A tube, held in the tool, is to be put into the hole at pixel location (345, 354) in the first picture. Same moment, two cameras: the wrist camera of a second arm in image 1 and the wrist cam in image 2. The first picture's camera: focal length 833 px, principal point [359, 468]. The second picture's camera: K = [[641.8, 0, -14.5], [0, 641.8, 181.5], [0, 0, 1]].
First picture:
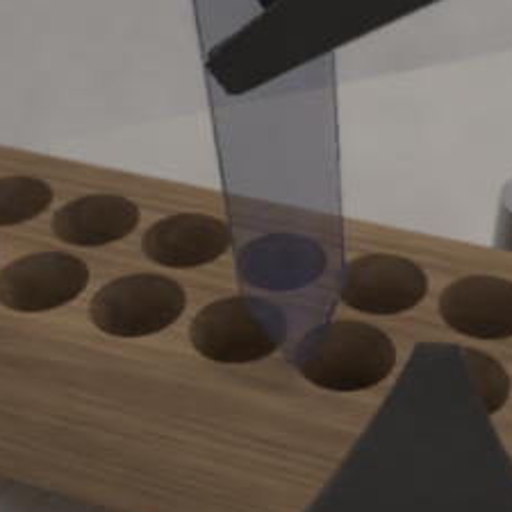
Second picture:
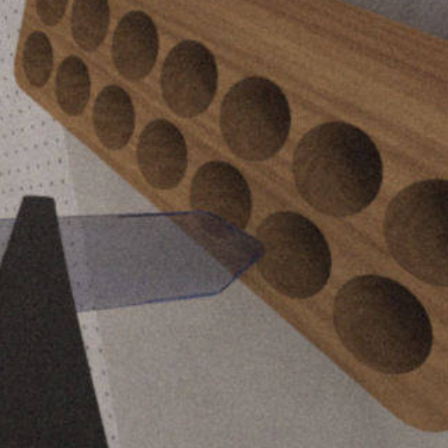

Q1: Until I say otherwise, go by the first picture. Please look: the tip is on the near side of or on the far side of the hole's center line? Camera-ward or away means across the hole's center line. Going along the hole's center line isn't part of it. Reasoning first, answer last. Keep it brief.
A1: The first picture: tip at [300, 358], hole at [345, 354]
The second picture: tip at [256, 249], hole at [290, 254]
Let g be the gap along the axis, d the offset away from the first picture's camera, and s the offset to the right in the first picture
s ≈ -11.1 mm
In the first picture it looks -0.9 mm out along the axis: 0.71 g + 0.7 d + 0.03 s = -0.9
In the second picture it looks 8.4 mm out along the axis: 0.63 g - 0.36 d - 0.69 s = 8.4
Solving: g = 0.5 mm, d = -1.3 mm
Answer: near side

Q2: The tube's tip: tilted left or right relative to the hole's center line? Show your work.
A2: Tip at [300, 358]
50 mm back along its center line: [279, 164]
If it were straight, that would be at [286, 176]
The difference has a component of 7.2 px left
At about 5.05 px/mm, that's 7.2 / 5.05 = 1.4 mm
Its back end leans asin(1.4 / 50) = 2° that way, so its tip points right
Answer: right

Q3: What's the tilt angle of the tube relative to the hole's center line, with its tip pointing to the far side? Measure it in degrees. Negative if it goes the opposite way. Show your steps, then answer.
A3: Tip at [300, 358]
50 mm back along its center line: [279, 164]
If it were straight, that would be at [286, 176]
The difference has a component of 14.1 px to the far side
At about 2.86 px/mm, that's 14.1 / 2.86 = 4.9 mm
Its back end leans asin(4.9 / 50) = 6° that way, so its tip points to the near side
Answer: -6

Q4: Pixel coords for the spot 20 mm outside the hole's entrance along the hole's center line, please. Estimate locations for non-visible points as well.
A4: [344, 291]

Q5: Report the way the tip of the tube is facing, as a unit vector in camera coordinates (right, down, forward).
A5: [0.03, 0.69, 0.73]

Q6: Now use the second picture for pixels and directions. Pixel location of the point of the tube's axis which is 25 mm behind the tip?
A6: [194, 254]

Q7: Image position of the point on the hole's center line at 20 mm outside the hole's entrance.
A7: [241, 266]

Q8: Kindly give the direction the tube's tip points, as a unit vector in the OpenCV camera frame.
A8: [0.89, -0.01, 0.45]

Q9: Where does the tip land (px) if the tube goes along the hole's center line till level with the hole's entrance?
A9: [257, 248]

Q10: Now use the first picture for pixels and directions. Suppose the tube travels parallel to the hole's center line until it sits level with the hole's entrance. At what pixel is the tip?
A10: [300, 359]

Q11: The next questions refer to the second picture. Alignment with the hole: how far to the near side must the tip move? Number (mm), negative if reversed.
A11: 10.5

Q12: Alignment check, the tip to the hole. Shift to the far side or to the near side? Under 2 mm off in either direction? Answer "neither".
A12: near side
